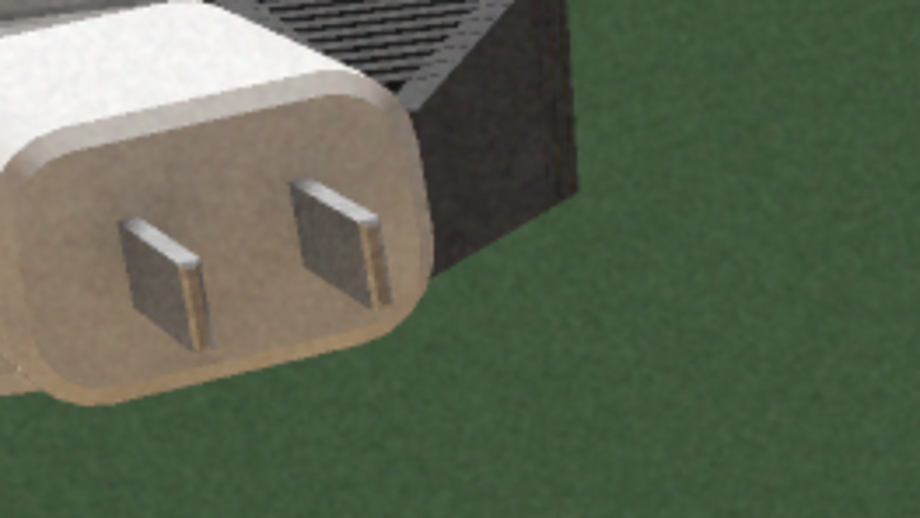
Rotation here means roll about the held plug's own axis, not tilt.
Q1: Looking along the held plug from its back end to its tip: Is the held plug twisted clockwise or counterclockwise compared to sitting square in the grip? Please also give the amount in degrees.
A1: clockwise, 5°

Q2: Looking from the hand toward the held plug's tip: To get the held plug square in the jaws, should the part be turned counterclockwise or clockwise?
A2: counterclockwise
